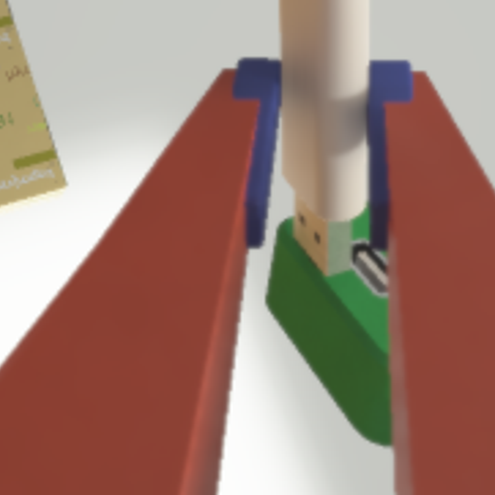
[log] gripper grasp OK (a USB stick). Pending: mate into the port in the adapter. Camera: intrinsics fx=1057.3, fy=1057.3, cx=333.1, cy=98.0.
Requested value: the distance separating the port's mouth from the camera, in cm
17.4 cm
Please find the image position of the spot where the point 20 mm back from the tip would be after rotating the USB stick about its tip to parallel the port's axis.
(342, 148)
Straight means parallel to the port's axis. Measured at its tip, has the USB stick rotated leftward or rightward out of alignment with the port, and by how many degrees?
Rightward, 8°
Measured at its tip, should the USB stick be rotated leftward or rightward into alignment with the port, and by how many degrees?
Leftward, 8°
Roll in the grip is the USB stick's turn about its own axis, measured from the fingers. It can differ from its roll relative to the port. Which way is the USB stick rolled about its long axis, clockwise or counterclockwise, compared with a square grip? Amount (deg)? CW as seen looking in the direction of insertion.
counterclockwise, 28°
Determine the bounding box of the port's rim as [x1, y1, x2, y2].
[339, 241, 406, 294]
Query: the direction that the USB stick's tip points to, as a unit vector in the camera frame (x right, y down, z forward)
[-0.01, 0.87, 0.49]
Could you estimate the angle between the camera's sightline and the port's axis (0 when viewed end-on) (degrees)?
54°
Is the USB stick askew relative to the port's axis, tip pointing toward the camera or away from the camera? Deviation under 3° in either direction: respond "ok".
ok
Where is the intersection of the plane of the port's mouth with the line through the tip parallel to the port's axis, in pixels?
(321, 256)
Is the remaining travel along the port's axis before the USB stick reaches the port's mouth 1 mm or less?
yes
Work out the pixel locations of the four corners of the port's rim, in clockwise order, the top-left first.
(339, 247), (365, 241), (406, 287), (379, 294)
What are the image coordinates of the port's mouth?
(372, 267)
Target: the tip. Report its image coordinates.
(322, 253)
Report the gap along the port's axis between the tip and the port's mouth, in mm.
0.7 mm
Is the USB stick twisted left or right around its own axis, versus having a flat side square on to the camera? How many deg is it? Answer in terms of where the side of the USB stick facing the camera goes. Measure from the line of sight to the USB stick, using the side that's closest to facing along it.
right, 27°
